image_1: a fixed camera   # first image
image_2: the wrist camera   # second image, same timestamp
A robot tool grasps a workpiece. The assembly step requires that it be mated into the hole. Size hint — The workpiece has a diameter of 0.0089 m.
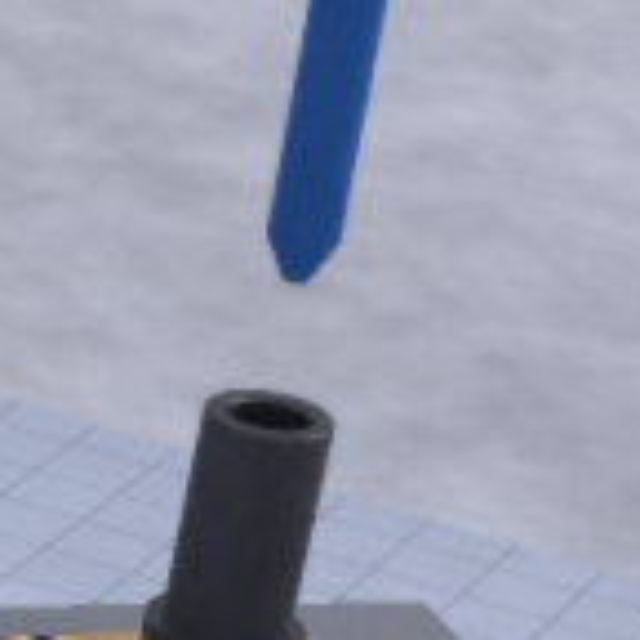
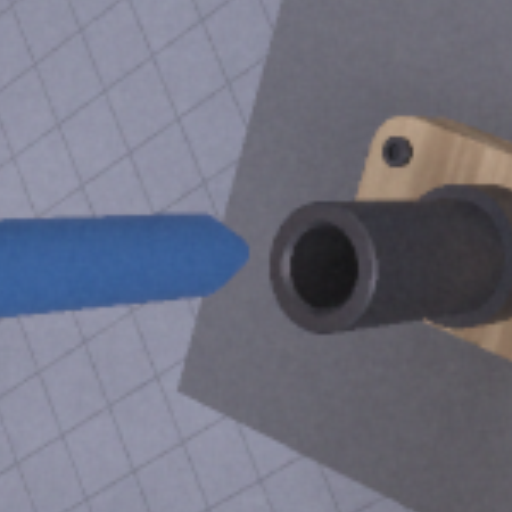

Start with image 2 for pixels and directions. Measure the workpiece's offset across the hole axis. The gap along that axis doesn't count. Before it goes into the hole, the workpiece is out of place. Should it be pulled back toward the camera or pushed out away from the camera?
Pushed out
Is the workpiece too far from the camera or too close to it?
Too close to the camera, by 2.4 mm.
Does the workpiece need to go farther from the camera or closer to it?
Farther from the camera, by 2.4 mm.
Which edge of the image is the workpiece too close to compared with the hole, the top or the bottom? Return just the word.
top
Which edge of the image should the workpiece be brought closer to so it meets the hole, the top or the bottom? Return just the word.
bottom
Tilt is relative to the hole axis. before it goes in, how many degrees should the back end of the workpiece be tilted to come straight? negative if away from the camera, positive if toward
+2°
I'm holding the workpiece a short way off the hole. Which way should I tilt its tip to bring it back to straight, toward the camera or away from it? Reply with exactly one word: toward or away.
away
